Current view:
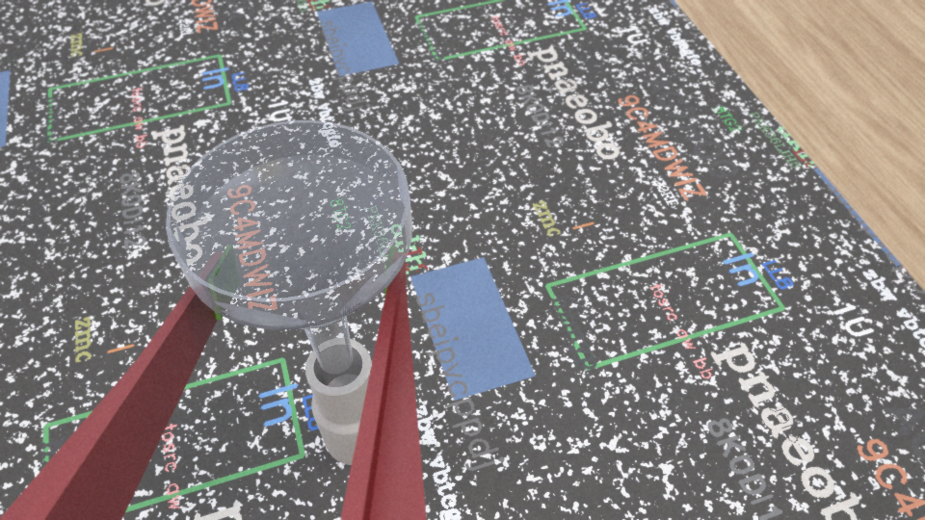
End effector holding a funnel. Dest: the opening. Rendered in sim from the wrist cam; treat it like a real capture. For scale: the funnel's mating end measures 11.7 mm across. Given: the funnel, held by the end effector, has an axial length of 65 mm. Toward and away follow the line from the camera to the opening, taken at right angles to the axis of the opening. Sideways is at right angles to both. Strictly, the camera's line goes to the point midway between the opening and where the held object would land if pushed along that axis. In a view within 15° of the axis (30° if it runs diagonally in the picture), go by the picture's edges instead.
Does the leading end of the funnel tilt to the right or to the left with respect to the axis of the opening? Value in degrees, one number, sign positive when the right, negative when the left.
0
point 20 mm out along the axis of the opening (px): [327, 328]
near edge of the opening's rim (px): [344, 385]
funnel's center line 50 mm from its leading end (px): [303, 248]
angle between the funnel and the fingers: 67°
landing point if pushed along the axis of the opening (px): [338, 365]
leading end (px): [336, 359]
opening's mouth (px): [338, 365]
